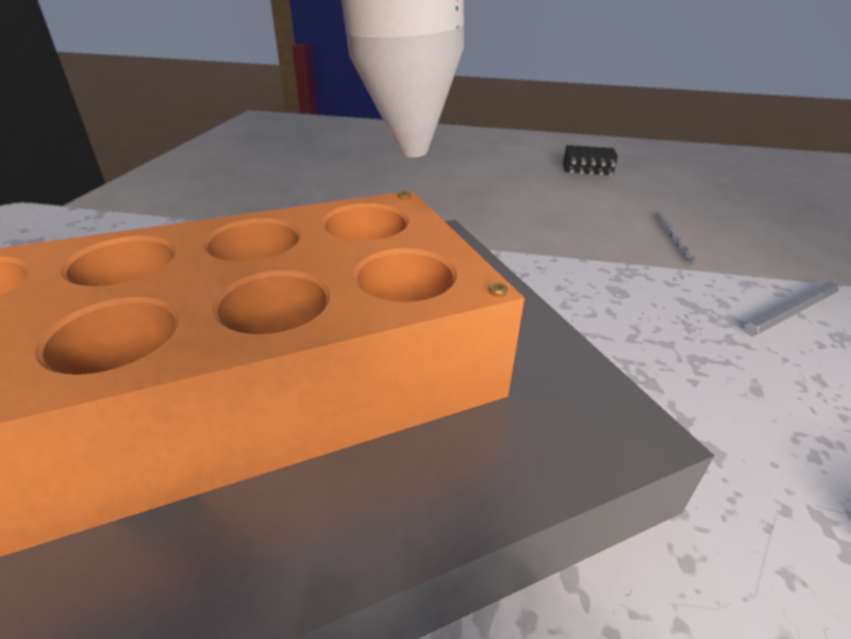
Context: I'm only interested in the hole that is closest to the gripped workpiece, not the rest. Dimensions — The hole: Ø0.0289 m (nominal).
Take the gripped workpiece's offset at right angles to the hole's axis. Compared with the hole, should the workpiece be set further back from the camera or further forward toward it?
Further forward
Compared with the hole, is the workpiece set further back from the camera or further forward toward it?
Further back
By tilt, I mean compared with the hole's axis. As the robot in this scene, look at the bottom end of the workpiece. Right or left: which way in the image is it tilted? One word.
right
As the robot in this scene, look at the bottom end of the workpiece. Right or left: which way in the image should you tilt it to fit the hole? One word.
left
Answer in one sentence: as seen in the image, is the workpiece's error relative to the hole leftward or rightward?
Its error is rightward.
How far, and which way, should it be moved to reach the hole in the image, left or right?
3 mm left
